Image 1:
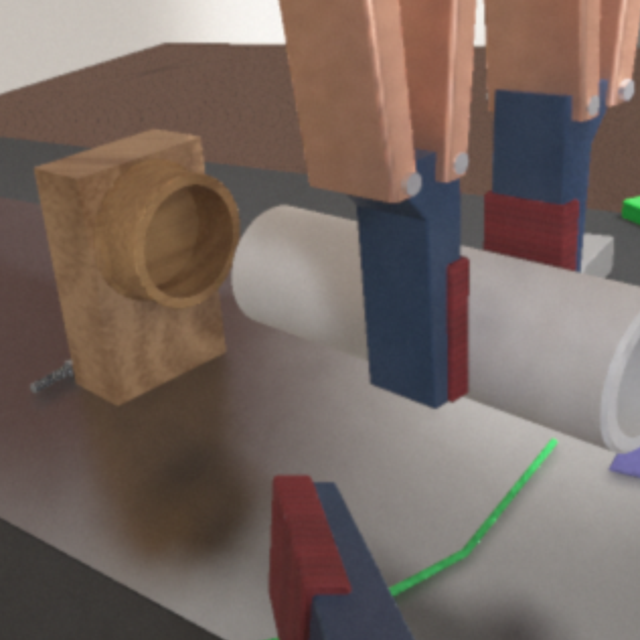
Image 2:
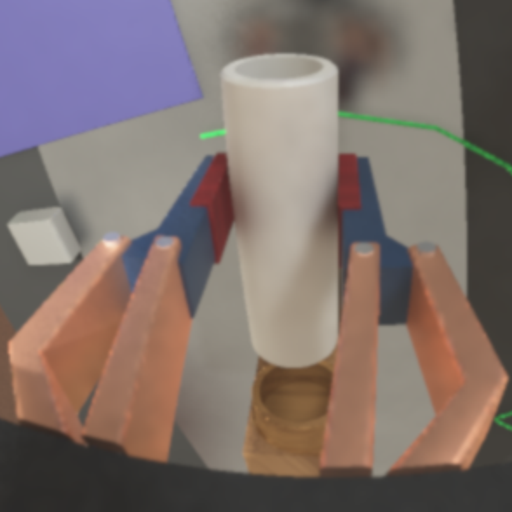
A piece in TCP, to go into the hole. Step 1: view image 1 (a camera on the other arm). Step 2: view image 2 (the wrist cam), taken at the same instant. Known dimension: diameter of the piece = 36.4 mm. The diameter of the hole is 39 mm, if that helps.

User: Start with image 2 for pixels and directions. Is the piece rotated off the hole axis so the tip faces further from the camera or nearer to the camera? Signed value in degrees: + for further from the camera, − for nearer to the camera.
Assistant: 0
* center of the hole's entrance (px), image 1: [190, 242]
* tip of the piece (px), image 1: [276, 265]
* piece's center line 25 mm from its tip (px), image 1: [337, 283]
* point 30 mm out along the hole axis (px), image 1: [250, 260]
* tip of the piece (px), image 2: [294, 335]
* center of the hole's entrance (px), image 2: [299, 389]
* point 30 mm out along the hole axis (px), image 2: [296, 351]
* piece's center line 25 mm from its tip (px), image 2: [291, 293]
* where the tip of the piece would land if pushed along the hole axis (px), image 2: [299, 391]
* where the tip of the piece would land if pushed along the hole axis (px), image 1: [190, 239]

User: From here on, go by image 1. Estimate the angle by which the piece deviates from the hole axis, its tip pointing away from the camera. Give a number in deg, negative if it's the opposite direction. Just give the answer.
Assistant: 0
